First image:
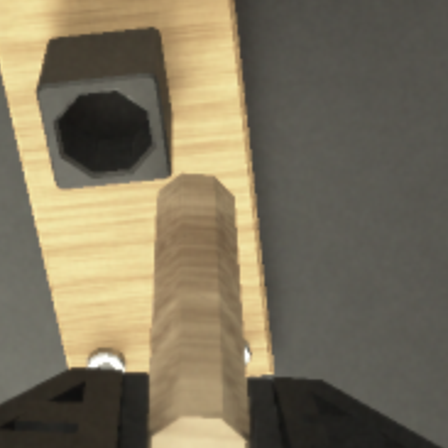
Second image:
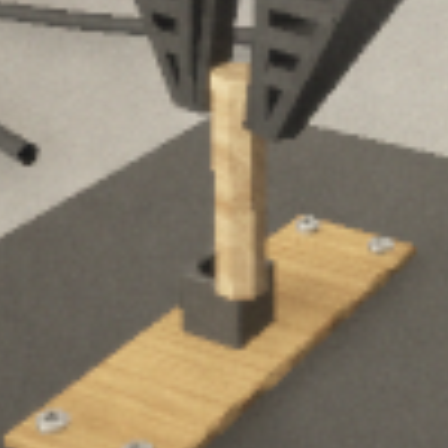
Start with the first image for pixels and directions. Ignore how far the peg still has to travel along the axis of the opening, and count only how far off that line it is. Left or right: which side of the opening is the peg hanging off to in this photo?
right
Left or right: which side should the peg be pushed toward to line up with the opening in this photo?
left
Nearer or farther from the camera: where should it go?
nearer
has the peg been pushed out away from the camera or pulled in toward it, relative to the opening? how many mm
pushed out away from the camera, 7.2 mm
